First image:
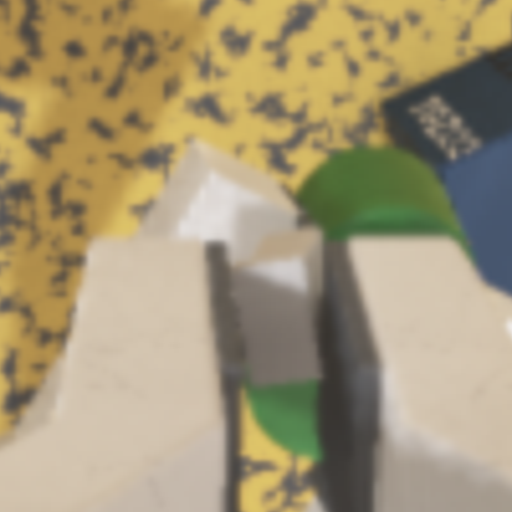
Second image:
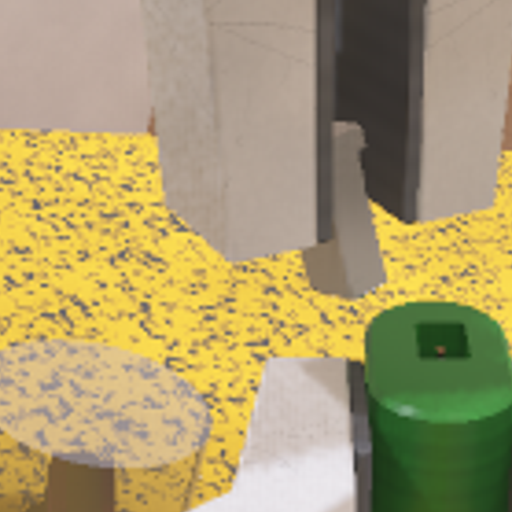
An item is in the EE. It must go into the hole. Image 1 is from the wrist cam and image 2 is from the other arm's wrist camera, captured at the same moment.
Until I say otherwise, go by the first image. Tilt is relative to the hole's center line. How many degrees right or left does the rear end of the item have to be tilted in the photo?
7.8° right.

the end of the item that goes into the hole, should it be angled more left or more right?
left

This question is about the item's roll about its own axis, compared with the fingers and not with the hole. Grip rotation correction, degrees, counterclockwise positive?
-11.1°

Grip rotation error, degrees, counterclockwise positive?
+11.1°

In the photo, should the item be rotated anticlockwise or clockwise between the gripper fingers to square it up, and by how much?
It should be rotated 11.1° clockwise between the fingers.

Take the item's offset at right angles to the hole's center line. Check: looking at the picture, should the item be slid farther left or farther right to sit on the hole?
Farther right

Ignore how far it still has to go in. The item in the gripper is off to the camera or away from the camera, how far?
To the camera, 7 mm.

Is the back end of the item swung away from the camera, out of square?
No

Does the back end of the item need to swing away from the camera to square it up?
Yes

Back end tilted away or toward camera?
toward

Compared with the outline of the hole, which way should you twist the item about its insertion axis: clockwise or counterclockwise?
Twist it clockwise.
